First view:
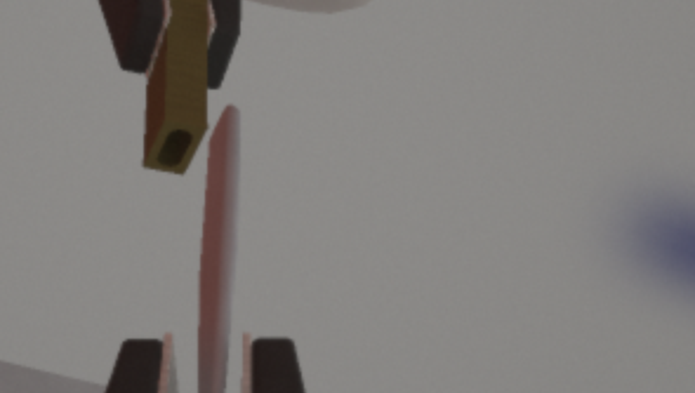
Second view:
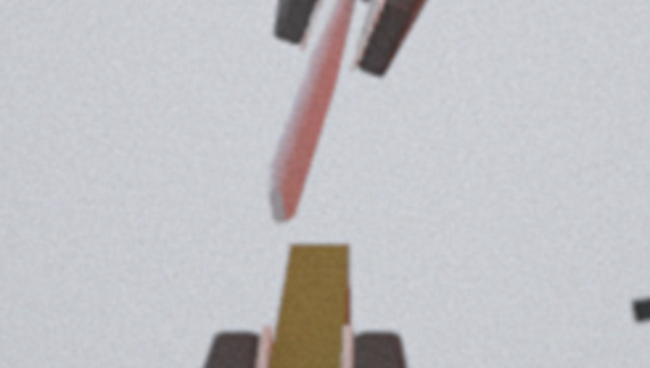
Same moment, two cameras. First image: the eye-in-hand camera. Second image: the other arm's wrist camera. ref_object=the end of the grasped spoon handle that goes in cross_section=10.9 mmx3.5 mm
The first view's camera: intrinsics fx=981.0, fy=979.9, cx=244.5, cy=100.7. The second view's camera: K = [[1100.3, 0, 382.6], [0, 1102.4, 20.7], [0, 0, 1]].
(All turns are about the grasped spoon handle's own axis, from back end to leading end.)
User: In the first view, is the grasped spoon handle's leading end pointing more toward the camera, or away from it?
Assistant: away

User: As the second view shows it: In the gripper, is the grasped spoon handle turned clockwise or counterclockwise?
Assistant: counterclockwise
